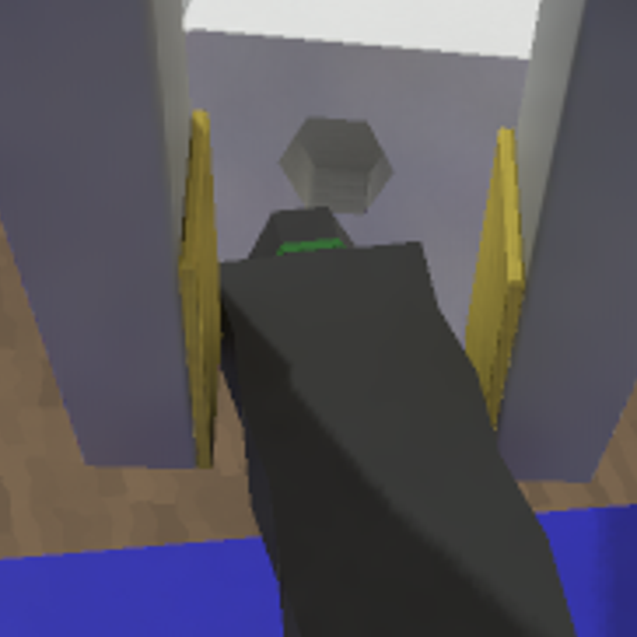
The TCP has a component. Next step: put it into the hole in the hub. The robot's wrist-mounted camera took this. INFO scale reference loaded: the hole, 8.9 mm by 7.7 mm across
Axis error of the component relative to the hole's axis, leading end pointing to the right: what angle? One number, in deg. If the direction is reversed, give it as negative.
-15
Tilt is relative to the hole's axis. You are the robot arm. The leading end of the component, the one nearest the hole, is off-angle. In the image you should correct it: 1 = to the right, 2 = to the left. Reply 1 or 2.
1
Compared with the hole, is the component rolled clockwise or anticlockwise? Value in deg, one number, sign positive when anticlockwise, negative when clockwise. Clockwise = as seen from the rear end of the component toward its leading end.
3
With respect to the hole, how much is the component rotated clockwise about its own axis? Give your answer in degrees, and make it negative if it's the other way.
-3
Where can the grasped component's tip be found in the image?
(301,249)
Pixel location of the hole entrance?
(336,167)
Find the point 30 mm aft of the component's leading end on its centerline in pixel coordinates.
(392,537)
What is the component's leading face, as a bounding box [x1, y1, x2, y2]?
[249, 204, 352, 292]
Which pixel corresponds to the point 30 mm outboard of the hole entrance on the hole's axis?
(293,403)
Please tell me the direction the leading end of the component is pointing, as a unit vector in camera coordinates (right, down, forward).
[-0.24, -0.70, 0.67]
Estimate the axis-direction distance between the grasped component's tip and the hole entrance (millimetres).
12.7 mm
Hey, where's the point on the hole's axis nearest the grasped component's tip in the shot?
(320,254)
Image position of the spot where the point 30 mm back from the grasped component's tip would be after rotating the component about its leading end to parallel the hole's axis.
(243,537)
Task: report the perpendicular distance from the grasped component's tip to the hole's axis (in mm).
1.4 mm
